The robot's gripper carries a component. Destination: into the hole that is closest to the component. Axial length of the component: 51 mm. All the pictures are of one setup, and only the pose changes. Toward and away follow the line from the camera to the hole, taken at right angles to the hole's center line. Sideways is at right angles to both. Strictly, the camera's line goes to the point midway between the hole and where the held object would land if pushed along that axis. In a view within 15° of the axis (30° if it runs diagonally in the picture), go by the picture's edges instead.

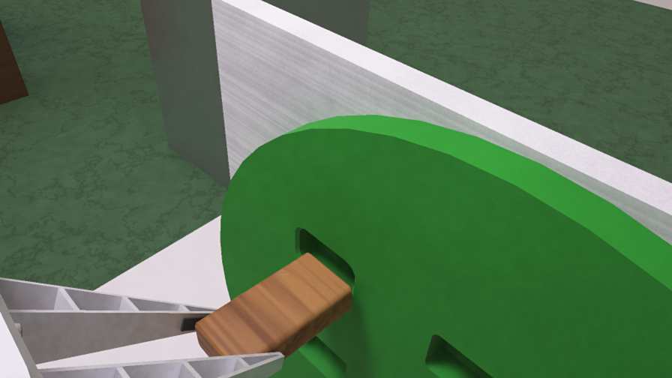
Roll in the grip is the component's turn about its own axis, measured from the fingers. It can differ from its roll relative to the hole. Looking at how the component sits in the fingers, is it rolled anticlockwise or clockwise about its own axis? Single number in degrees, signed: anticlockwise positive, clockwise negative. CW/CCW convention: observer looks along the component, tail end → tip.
-14.3
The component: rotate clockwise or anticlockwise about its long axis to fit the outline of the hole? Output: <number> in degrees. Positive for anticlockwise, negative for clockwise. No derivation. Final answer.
-1.0
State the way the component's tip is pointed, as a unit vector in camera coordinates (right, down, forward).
[0.72, -0.41, 0.56]

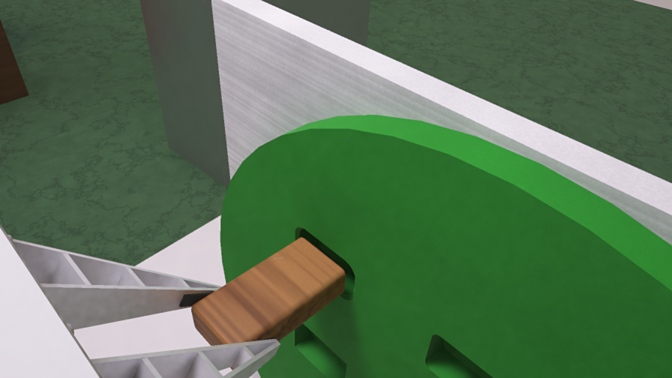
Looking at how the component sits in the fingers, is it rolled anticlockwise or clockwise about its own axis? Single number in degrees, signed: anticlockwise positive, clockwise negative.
0.0
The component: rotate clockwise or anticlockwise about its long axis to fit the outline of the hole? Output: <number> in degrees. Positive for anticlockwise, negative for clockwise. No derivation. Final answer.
0.0
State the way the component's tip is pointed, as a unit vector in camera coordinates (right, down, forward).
[0.71, -0.42, 0.57]

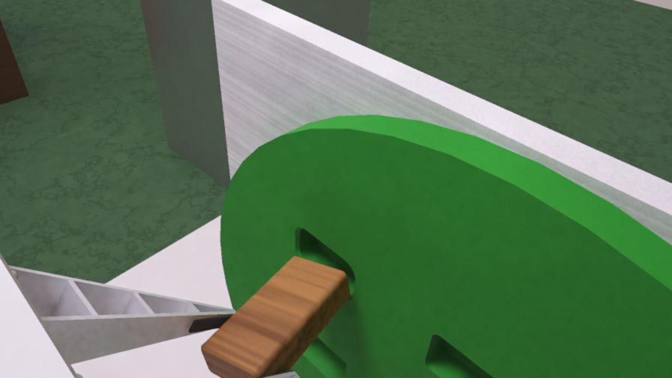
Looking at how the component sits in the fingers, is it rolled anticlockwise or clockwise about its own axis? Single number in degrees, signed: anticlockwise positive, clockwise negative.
14.6
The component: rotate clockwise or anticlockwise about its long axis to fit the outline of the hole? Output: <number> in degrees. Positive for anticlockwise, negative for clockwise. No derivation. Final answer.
-14.5
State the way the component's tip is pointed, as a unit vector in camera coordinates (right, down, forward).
[0.55, -0.49, 0.68]

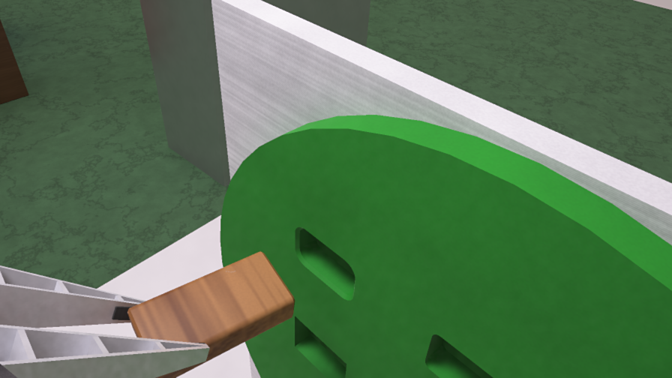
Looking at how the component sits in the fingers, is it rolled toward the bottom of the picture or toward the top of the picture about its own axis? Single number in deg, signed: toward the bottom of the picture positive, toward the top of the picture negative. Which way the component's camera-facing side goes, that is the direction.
28.4
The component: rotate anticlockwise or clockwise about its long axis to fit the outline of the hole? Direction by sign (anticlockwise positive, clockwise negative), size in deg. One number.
8.4
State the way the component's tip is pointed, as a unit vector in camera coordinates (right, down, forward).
[0.82, -0.33, 0.47]

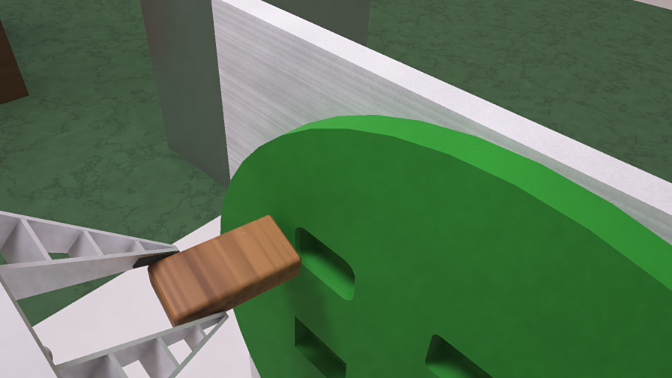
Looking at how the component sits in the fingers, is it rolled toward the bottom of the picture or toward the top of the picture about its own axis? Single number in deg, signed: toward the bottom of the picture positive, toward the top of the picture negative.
-8.5
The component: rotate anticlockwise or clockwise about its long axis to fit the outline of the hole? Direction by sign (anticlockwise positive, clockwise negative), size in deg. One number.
11.1
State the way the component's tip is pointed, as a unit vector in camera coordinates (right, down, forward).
[0.81, -0.34, 0.47]

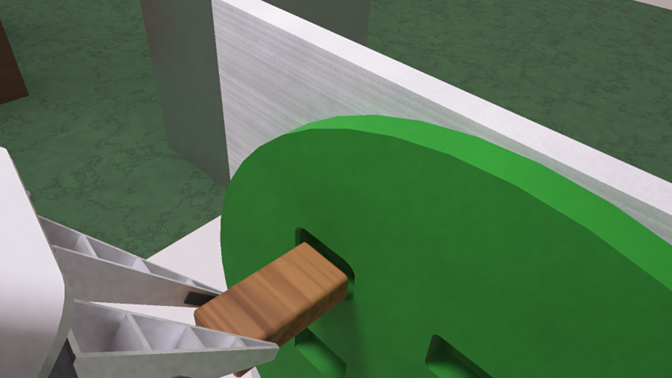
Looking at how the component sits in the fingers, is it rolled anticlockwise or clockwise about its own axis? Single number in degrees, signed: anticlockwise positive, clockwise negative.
-12.9
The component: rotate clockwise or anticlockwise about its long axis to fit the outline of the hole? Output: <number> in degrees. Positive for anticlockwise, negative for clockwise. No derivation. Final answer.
0.0
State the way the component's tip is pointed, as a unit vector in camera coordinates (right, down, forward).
[0.72, -0.41, 0.56]

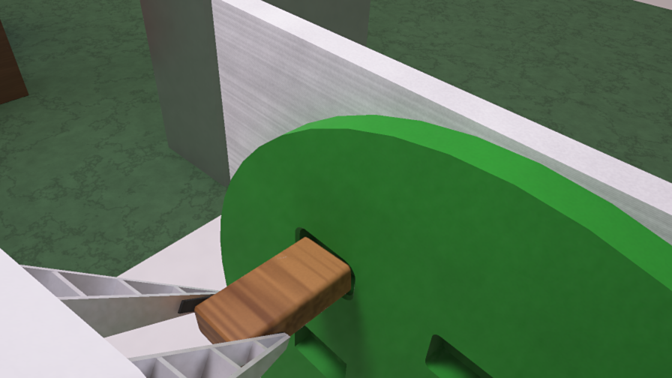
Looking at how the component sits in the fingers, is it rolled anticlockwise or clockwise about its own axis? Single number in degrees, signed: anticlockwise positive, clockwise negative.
-0.1
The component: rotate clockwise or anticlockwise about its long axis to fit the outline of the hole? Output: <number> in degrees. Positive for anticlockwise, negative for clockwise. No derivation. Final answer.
-5.6
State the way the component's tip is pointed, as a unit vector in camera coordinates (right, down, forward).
[0.71, -0.42, 0.57]

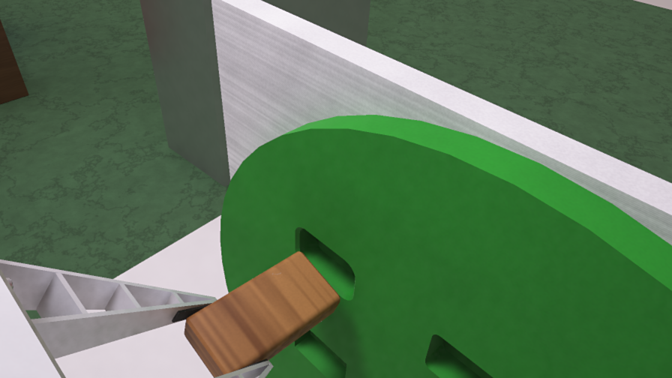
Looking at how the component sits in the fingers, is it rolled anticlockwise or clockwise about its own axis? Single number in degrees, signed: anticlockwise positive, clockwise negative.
-6.9
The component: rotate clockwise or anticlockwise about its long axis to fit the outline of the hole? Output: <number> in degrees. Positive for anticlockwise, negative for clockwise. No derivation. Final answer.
16.4
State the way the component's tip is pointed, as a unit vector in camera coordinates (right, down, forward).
[0.71, -0.38, 0.60]
